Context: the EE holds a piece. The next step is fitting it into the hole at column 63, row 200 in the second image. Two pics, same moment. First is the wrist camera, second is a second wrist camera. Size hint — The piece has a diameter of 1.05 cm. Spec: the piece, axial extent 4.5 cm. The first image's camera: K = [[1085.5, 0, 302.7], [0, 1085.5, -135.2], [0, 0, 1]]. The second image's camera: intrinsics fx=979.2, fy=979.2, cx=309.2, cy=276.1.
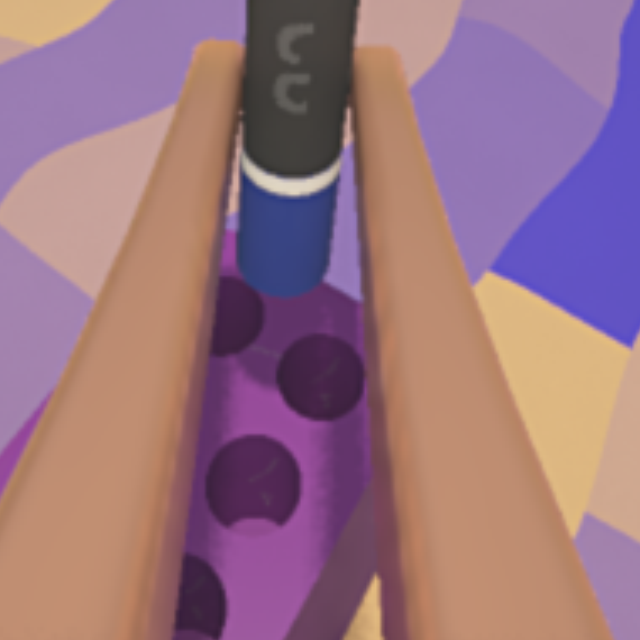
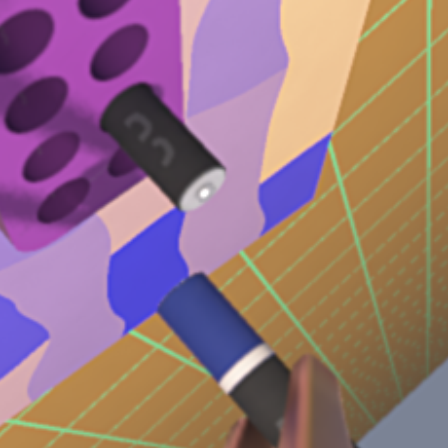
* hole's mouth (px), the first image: (321, 376)
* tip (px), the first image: (282, 258)
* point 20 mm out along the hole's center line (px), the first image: (327, 288)
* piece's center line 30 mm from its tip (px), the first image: (298, 56)
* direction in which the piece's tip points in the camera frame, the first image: [-0.06, 0.84, 0.54]
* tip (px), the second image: (179, 291)
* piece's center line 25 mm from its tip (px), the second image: (276, 402)
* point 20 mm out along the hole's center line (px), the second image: (133, 280)
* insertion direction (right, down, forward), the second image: [-0.67, -0.71, 0.23]
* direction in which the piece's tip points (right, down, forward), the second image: [-0.66, -0.73, 0.15]
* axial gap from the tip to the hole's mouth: 28 mm
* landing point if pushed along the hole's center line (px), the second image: (78, 178)
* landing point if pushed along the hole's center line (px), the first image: (279, 385)

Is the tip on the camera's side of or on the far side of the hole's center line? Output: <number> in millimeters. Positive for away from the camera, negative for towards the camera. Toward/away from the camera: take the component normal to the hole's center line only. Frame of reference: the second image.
-3

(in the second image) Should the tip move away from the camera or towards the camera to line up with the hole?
away

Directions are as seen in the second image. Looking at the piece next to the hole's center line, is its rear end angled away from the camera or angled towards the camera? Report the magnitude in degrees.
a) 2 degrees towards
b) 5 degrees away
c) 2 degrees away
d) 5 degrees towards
b

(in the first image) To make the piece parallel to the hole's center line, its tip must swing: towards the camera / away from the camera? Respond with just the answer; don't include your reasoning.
away

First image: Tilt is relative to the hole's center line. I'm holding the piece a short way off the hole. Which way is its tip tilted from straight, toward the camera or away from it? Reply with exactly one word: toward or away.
toward

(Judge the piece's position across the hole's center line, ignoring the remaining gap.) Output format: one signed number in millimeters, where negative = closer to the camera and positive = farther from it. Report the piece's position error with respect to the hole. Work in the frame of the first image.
-2

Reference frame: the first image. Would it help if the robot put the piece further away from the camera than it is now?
Yes
